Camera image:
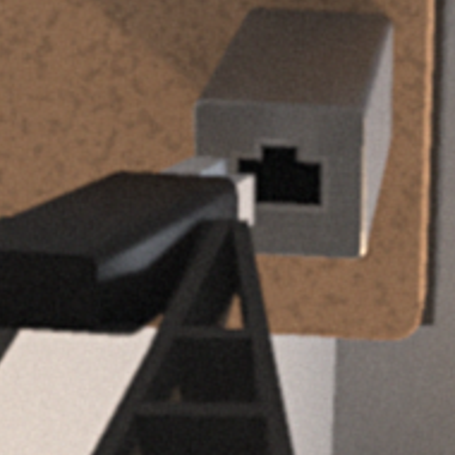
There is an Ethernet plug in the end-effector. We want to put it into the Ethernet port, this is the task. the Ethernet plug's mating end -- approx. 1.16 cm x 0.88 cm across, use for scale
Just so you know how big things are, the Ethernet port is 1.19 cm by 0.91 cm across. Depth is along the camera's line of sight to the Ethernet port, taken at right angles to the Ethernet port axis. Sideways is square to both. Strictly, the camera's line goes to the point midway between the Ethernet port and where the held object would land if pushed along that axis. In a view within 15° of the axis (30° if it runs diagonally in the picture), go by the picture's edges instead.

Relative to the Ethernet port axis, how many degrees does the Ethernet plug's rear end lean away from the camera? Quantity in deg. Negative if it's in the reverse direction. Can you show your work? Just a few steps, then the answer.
Tip at (211, 197)
50 mm back along its center line: (56, 283)
If it were straight, that would be at (118, 394)
The difference has a component of 70.4 px towards the camera
At about 8.22 px/mm, that's 70.4 / 8.22 = 8.6 mm
Its rear end leans asin(8.6 / 50) = 10° that way, so its tip points away from the camera
So: -10

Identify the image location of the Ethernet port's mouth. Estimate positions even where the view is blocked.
(279, 182)

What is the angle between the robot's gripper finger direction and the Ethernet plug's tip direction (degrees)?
15°

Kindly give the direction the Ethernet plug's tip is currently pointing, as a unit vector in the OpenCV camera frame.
[0.13, -0.14, 0.98]

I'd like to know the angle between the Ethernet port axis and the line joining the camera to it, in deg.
26°

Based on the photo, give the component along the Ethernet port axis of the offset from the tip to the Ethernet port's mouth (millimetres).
8.0 mm

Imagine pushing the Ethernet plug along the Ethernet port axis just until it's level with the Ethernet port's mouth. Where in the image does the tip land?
(222, 173)
